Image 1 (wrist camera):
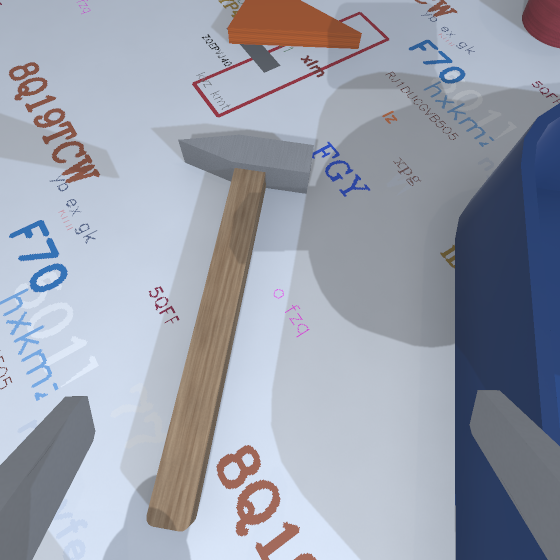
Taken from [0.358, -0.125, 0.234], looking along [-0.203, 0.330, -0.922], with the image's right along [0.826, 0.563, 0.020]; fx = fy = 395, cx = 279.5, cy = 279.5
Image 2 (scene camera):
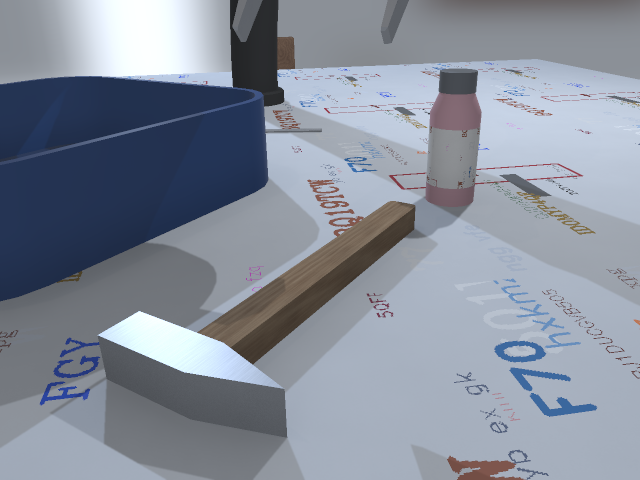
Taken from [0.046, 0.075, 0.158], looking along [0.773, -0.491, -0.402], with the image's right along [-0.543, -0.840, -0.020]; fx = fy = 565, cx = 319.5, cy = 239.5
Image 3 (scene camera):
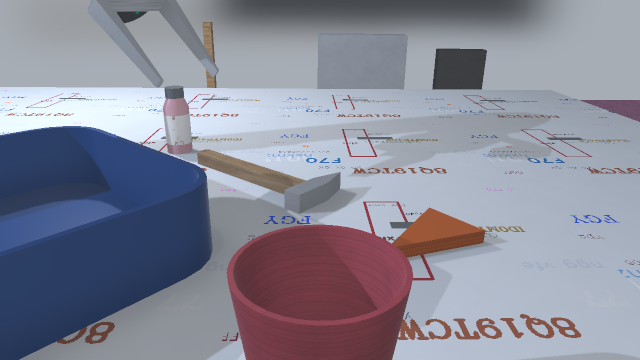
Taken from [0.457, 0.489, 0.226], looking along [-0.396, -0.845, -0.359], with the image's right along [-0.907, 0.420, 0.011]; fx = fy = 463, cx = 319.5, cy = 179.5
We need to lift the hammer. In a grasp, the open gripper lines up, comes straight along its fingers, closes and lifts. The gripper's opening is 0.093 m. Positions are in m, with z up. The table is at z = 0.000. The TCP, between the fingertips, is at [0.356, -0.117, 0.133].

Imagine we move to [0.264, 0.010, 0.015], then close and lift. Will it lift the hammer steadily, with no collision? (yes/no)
yes

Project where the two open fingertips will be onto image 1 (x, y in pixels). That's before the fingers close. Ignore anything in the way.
[201, 180] and [340, 180]
